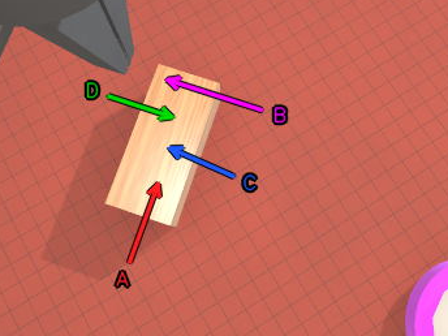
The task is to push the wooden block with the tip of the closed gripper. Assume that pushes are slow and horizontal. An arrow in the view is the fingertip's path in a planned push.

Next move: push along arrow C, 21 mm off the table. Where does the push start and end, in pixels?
From (233, 176) to (170, 148)

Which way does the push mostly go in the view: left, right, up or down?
left

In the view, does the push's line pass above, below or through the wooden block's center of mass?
Through it

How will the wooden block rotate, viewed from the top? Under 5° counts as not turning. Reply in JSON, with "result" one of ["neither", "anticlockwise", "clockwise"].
{"result": "neither"}
